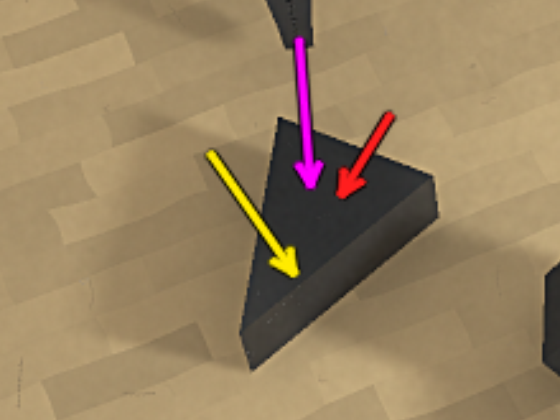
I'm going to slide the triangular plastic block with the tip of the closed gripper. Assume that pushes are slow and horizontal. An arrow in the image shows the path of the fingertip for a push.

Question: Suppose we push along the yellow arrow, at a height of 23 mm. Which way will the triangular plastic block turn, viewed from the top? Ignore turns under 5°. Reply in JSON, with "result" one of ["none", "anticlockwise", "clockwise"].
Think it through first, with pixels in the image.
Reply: The push goes from (211, 154) to (293, 272).
In the image, it goes mostly down.
The center of mass is at (322, 227). Projected to the push's height, it's at (320, 215).
The push's line passes left of the center of mass.
Pushing down, left of the center of mass, turns it counterclockwise.
Answer: {"result": "anticlockwise"}
